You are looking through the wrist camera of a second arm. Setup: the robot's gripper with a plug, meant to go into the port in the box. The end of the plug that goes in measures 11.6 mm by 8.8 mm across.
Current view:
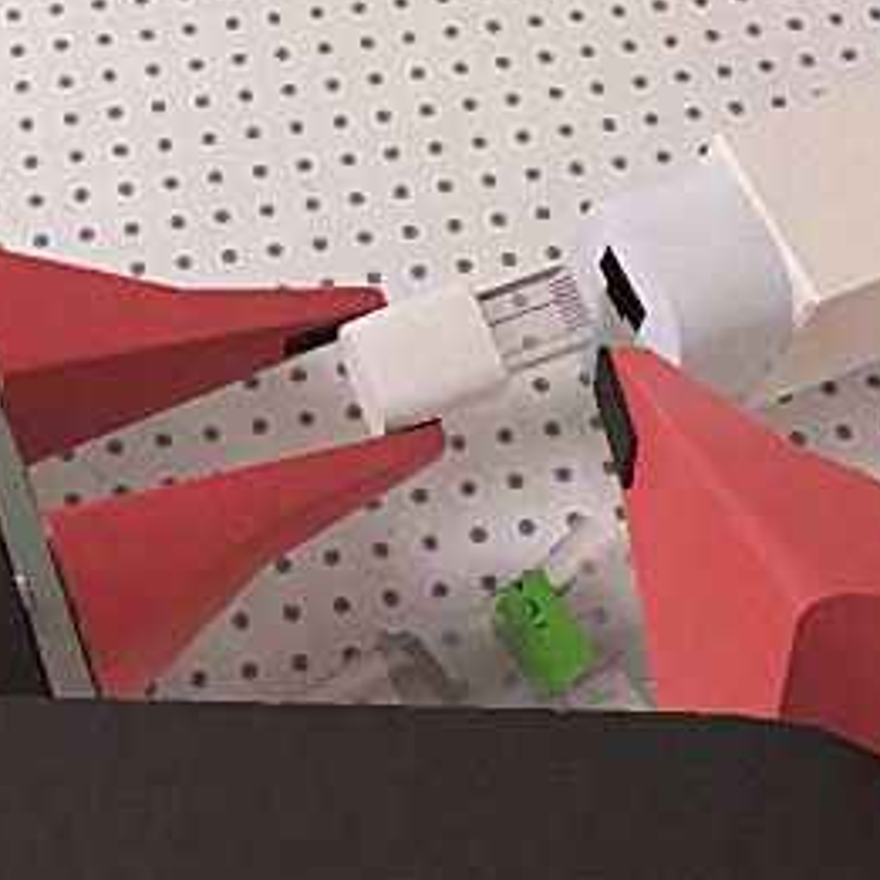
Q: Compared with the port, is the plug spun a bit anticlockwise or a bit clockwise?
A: clockwise
